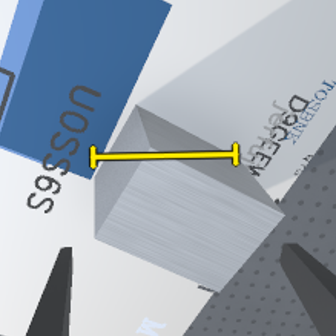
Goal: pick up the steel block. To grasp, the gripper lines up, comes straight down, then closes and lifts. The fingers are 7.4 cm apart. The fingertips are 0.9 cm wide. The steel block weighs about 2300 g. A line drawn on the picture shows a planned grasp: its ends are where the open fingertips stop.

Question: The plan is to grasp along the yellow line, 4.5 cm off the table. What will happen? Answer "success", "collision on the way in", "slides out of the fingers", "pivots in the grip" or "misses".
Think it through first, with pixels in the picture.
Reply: Open fingertips: [93, 157] and [235, 154]
Way in: clear.
The fingers overlap it by 2.6 cm from their tips.
They meet a corner or a slope.
That's too steep for friction to hold.
Answer: slides out of the fingers
